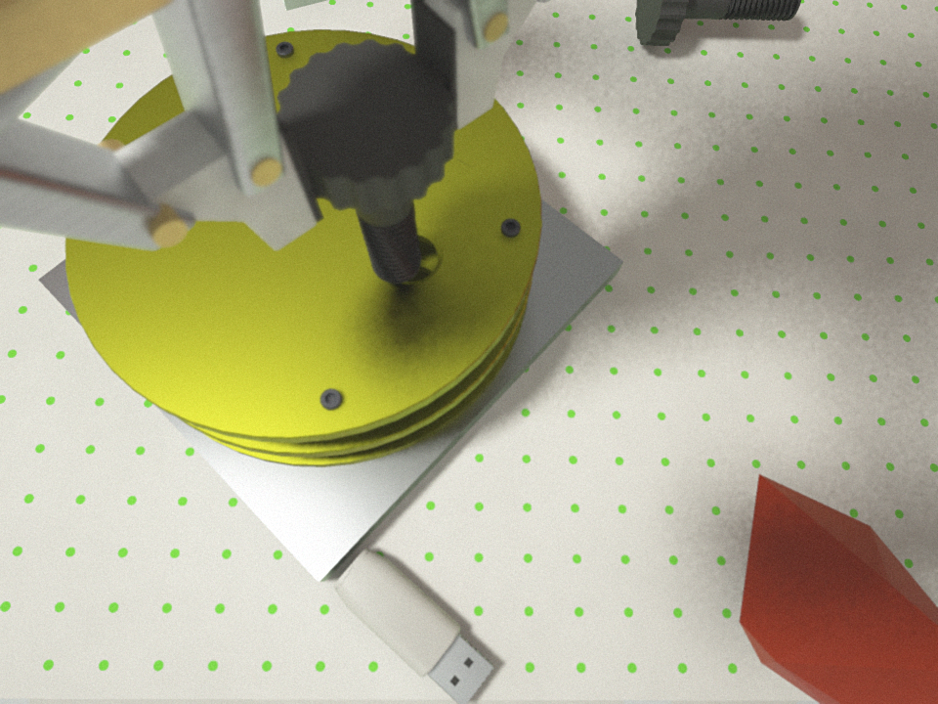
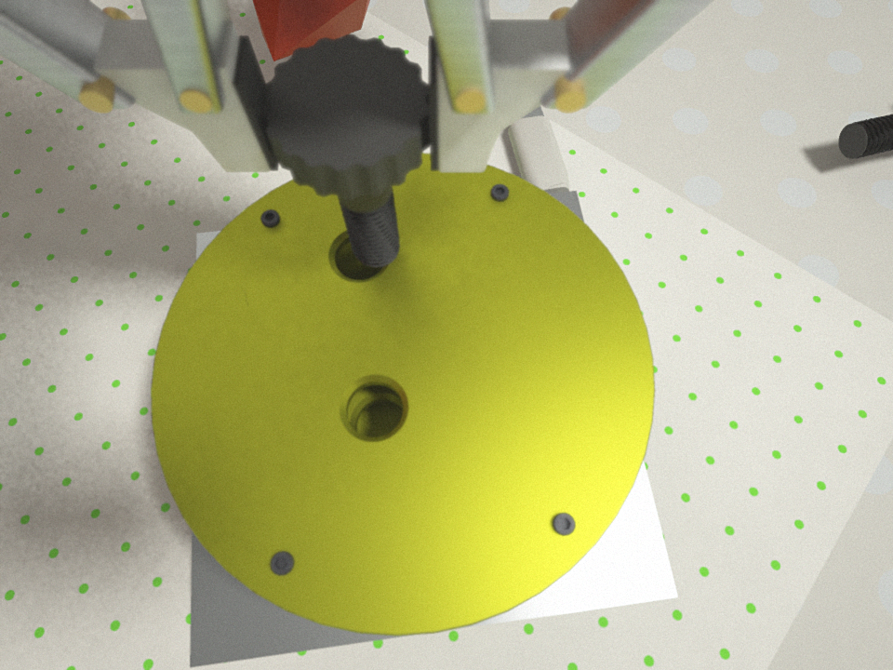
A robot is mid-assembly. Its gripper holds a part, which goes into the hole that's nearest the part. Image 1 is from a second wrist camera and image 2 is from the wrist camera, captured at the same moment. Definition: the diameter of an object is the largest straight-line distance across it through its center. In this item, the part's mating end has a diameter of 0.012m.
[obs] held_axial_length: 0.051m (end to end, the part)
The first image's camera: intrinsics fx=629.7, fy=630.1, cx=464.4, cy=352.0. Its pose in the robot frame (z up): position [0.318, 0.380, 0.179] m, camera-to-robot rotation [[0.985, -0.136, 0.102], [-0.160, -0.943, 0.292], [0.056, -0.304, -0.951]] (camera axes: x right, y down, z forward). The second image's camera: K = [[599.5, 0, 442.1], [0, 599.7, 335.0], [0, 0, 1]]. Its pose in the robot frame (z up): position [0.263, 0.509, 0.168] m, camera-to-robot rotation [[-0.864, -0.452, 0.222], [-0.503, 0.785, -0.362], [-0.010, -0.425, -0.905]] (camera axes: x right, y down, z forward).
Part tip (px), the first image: (396, 262)
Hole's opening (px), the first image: (410, 254)
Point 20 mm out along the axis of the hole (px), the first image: (402, 207)
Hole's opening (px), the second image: (359, 254)
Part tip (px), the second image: (376, 247)
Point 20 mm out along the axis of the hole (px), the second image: (348, 210)
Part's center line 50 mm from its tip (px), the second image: (346, 102)
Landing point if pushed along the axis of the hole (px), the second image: (377, 251)
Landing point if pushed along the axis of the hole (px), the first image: (397, 267)
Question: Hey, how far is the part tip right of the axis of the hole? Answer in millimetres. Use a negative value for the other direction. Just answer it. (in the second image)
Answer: 4
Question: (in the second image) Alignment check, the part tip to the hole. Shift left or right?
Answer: Left
